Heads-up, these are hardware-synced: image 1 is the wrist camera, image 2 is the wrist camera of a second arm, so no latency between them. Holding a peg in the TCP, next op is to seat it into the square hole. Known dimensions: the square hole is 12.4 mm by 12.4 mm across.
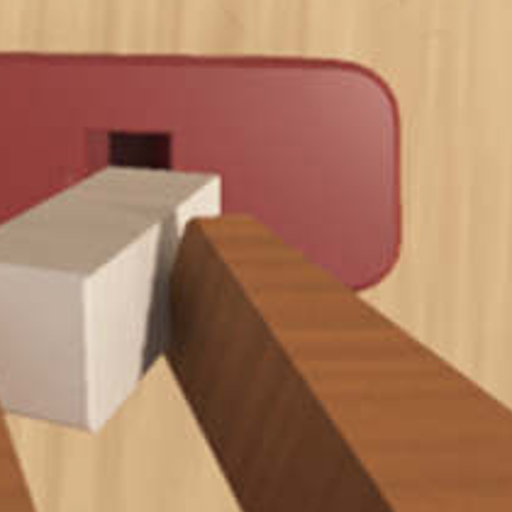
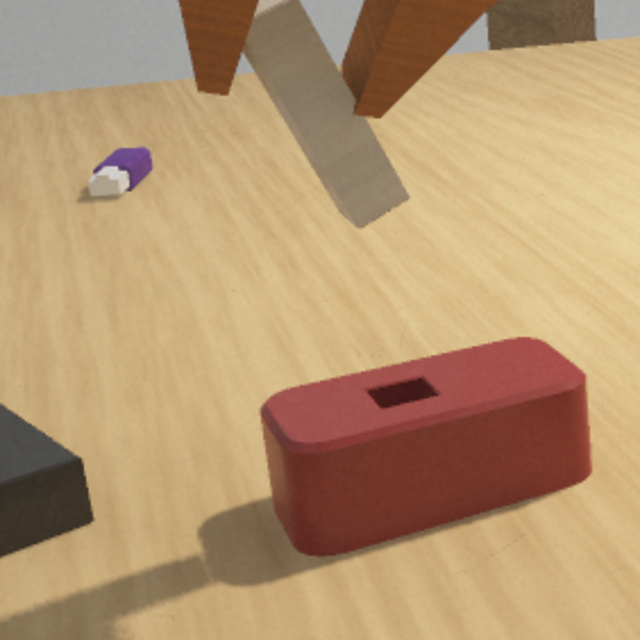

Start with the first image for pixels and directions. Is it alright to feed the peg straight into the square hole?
No. Swing the peg's tail end 23 degrees right and 3 degrees up in the image, pivoting on its tip. Shift the peg 1.4 mm right. Then guide it straight in.
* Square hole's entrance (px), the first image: (127, 172)
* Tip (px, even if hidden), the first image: (164, 222)
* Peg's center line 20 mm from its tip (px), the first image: (114, 262)
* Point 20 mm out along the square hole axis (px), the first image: (147, 191)
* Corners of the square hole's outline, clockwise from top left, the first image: (85, 131), (170, 133), (170, 215), (85, 211)
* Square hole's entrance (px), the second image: (402, 391)
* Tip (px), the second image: (375, 207)
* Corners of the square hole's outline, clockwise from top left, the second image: (365, 388), (421, 375), (439, 394), (382, 408)
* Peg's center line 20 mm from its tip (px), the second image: (328, 125)
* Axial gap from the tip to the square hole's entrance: 41.8 mm
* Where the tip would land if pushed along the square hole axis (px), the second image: (396, 393)
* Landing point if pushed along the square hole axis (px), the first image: (118, 175)

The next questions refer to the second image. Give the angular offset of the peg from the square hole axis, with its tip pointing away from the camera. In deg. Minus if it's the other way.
10
